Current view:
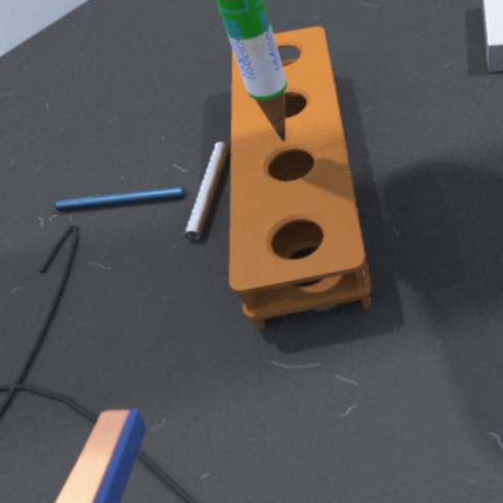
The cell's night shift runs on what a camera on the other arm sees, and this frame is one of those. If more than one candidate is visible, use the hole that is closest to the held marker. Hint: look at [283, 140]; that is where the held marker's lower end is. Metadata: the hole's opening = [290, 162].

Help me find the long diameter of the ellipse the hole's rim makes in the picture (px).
48

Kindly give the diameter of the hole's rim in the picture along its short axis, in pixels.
31

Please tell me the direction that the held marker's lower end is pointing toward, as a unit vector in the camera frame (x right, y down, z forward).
[0.10, 0.66, 0.74]

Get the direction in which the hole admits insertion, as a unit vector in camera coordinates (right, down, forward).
[0.10, 0.66, 0.74]

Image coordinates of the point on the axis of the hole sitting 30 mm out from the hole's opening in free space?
[273, 110]

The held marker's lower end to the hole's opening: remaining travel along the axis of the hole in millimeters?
12 mm

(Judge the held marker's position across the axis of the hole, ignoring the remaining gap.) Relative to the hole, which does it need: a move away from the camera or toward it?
toward

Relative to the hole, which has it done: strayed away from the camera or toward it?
away

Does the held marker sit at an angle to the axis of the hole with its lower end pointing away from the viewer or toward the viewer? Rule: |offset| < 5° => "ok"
ok
